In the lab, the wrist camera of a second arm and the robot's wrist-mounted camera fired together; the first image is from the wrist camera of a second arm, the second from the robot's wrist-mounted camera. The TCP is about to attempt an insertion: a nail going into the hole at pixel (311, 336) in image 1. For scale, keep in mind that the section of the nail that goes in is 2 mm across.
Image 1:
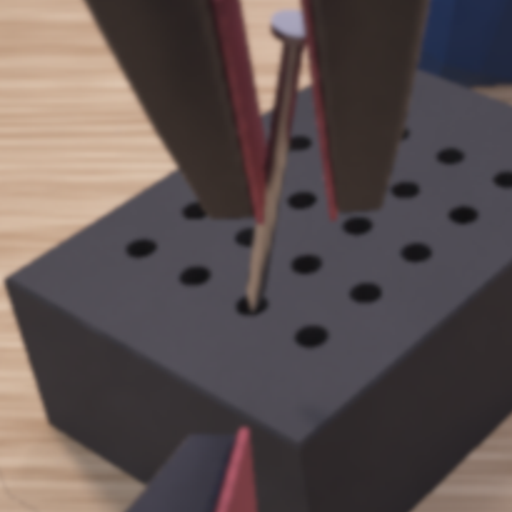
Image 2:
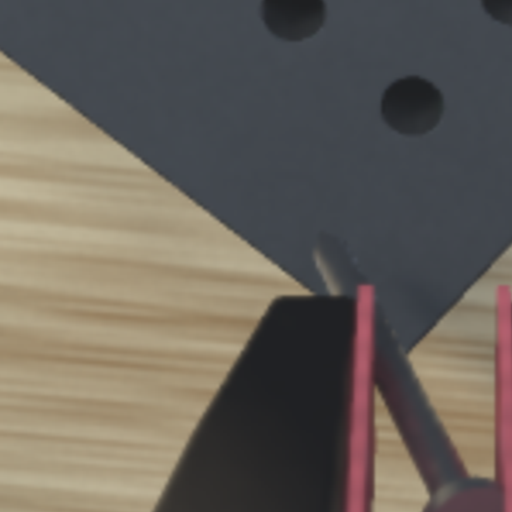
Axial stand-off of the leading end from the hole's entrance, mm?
8 mm
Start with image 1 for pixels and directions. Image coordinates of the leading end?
(252, 311)
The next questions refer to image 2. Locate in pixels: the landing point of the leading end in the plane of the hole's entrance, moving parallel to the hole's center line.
(327, 182)
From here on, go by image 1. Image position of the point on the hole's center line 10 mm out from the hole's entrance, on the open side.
(301, 264)
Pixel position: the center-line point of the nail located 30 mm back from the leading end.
(291, 61)
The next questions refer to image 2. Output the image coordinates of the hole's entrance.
(412, 107)
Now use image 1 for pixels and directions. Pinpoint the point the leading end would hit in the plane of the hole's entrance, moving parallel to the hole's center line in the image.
(262, 368)
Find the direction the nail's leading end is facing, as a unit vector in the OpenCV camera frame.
[-0.22, 0.75, 0.63]
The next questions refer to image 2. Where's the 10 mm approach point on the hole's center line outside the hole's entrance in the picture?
(410, 168)
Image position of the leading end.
(321, 233)
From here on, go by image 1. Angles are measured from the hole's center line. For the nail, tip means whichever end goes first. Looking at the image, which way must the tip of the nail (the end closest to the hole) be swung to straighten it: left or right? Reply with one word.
right
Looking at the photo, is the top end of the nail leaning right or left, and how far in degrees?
Right, 14°
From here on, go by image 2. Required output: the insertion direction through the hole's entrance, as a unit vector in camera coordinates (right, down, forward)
[0.00, -0.32, 0.95]
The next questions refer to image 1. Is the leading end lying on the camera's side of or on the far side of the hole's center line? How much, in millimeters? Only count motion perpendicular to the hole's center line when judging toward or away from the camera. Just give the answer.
Camera's side, 4 mm
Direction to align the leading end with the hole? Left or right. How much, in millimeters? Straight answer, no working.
Right, 6 mm
